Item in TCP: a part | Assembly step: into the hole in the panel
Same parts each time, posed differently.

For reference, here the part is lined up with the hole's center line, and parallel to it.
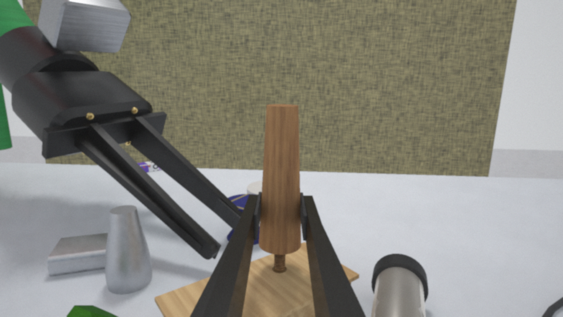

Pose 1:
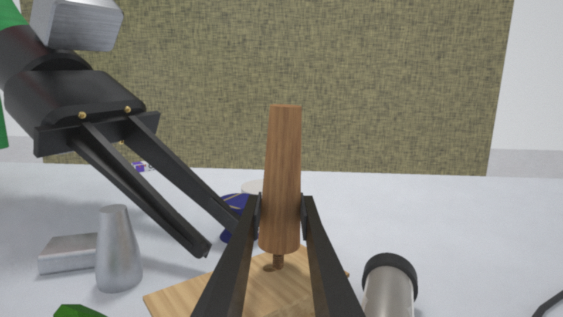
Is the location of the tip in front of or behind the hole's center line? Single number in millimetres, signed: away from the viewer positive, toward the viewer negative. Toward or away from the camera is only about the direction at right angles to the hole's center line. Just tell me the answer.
0.5
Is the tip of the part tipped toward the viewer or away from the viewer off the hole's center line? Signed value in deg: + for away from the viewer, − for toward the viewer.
0
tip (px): (277, 267)
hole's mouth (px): (269, 268)
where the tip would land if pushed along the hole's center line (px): (277, 267)

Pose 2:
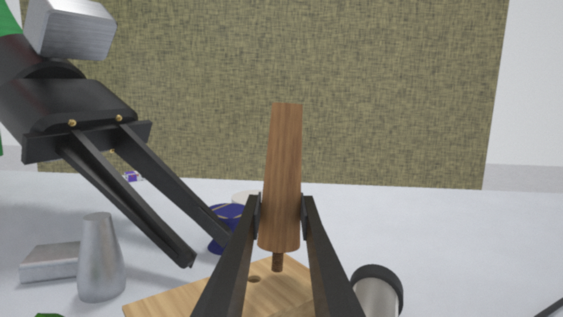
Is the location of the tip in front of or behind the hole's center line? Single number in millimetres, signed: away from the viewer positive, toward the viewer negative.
-1.5
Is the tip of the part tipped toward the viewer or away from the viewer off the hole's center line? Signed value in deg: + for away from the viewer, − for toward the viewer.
-6
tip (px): (276, 270)
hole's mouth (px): (254, 278)
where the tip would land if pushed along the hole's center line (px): (276, 280)

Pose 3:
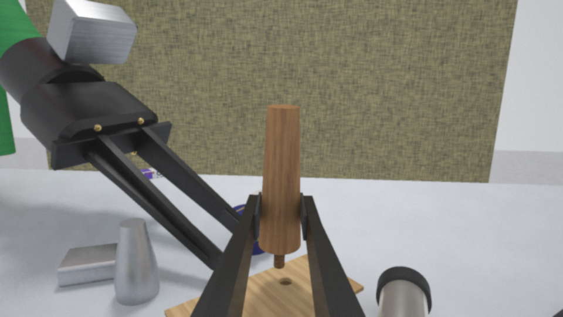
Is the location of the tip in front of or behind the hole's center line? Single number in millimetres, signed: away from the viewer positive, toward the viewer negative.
-0.2
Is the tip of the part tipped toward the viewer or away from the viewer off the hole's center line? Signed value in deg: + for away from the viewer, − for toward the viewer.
3
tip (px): (279, 266)
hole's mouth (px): (285, 281)
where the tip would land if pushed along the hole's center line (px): (278, 281)

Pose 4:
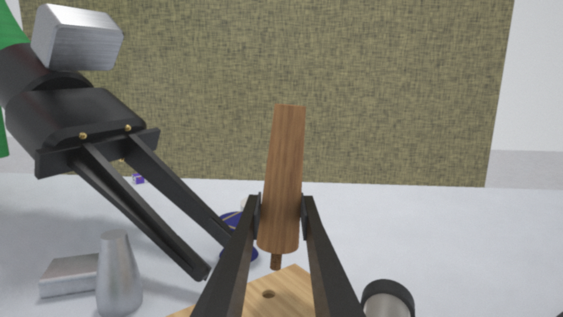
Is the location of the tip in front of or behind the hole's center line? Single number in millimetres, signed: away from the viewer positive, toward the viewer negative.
0.3
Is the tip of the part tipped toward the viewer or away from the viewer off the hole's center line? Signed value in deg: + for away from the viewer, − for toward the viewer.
-2
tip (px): (275, 268)
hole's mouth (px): (268, 293)
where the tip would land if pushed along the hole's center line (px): (274, 293)

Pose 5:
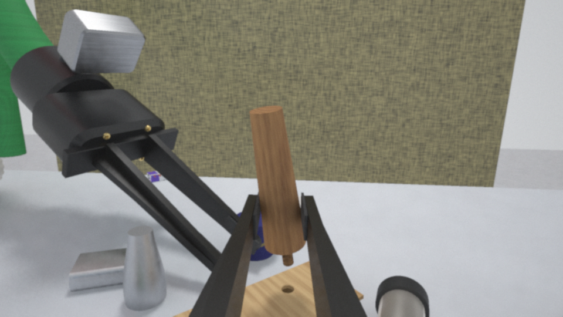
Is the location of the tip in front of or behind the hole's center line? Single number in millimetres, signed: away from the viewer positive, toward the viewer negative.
-1.4
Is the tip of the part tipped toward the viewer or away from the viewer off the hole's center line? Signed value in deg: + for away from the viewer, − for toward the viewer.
7
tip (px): (288, 263)
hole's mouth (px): (287, 288)
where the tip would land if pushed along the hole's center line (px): (287, 290)

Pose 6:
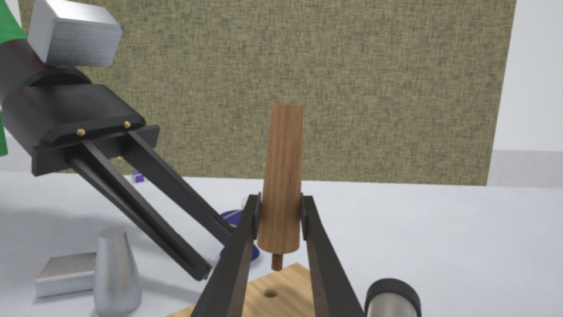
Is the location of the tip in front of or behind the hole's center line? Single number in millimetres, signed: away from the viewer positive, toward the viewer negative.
3.5
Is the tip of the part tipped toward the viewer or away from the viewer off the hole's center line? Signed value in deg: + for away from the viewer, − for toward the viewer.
-3
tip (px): (276, 268)
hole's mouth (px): (270, 293)
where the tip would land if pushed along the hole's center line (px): (276, 288)

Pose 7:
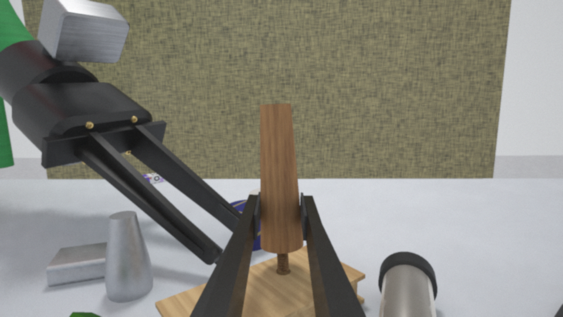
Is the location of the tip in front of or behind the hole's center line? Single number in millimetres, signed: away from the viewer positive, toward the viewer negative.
1.4
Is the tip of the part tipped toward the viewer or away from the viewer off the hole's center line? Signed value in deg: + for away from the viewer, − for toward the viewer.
-2
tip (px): (283, 269)
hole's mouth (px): (283, 271)
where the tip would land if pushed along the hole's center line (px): (283, 269)
